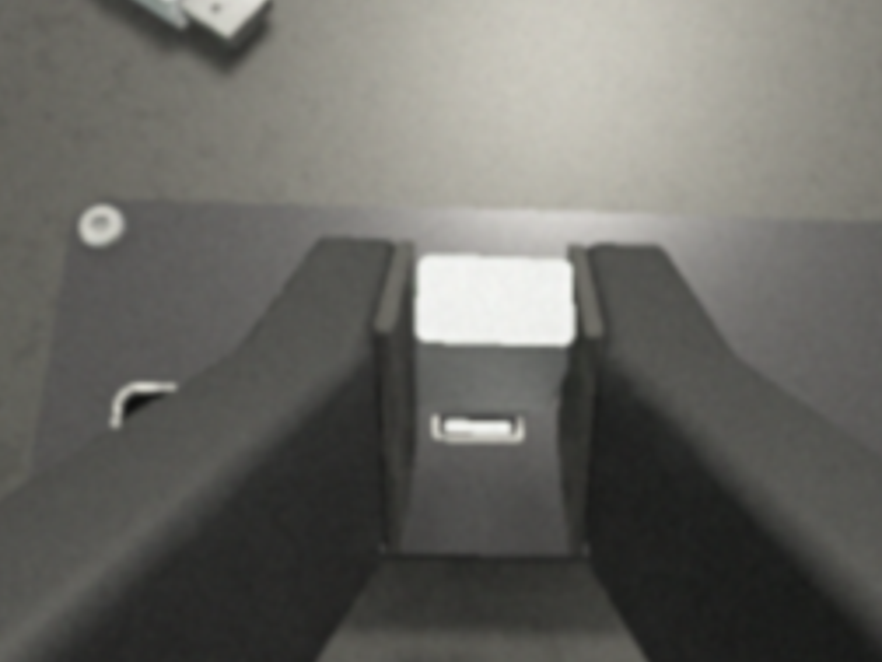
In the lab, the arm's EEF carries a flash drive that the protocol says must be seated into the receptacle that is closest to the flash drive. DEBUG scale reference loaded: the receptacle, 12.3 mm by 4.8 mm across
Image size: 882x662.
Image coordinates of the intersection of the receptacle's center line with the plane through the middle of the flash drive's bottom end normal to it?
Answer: [481, 371]
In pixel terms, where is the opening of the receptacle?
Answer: [478, 420]
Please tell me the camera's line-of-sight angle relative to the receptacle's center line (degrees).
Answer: 13.0 degrees
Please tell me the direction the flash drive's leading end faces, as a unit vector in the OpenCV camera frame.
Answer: [-0.06, 0.29, 0.95]
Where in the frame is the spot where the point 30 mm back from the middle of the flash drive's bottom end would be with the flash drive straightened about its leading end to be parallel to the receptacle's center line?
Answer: [486, 319]
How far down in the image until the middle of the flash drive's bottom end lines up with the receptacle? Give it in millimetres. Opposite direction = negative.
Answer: -3.6
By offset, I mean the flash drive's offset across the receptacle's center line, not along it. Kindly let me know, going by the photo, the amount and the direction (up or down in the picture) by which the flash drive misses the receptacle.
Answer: Down, 3.6 mm
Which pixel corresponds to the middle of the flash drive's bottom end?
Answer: [480, 399]
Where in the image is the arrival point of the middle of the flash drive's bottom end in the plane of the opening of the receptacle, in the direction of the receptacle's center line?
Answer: [477, 443]
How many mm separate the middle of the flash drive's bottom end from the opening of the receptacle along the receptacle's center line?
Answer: Hard to tell from nearly end-on: probably 22 to 37 mm. A look from the side would help.
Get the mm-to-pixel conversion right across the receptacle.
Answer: 6.6
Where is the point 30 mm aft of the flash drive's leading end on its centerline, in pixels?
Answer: [492, 319]
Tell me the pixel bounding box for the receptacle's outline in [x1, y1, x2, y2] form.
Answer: [437, 404, 519, 436]
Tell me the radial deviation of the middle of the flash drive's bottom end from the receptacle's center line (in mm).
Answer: 3.6 mm
